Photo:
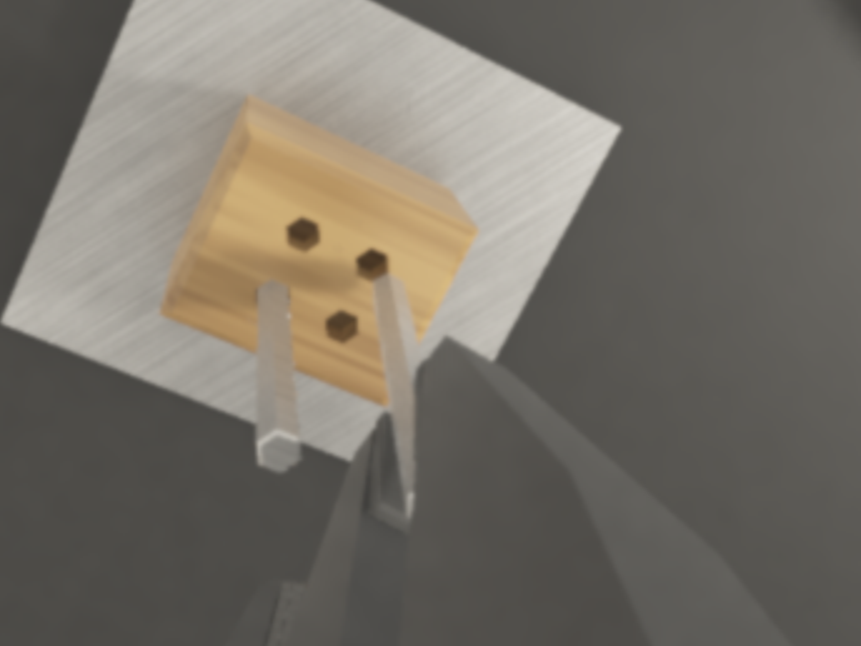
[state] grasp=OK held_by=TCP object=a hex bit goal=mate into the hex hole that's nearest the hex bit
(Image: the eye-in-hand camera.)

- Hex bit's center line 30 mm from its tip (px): x=408, y=392
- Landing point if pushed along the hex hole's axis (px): x=385, y=281
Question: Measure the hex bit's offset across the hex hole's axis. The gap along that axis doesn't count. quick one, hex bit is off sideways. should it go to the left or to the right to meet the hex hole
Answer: to the left
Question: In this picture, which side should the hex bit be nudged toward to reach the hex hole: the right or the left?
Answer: It should be nudged toward the left.
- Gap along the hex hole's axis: 3.3 mm
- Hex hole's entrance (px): x=372, y=265
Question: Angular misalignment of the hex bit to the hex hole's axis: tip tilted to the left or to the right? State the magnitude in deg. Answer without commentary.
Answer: Right, 3 degrees
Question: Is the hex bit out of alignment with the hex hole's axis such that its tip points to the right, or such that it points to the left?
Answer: Right
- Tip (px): x=387, y=288
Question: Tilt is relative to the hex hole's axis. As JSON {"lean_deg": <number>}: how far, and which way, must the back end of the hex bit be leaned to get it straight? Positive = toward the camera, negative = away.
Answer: {"lean_deg": 3}
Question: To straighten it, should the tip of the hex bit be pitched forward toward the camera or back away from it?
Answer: The tip should be pitched back away from the camera.
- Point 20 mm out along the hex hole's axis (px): x=389, y=314
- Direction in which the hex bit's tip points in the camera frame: [-0.07, -0.39, 0.92]
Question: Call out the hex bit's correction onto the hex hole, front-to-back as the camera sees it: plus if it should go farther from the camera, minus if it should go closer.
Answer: -2.7 mm
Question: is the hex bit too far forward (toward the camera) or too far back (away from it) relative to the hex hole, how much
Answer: too far back, 2.7 mm
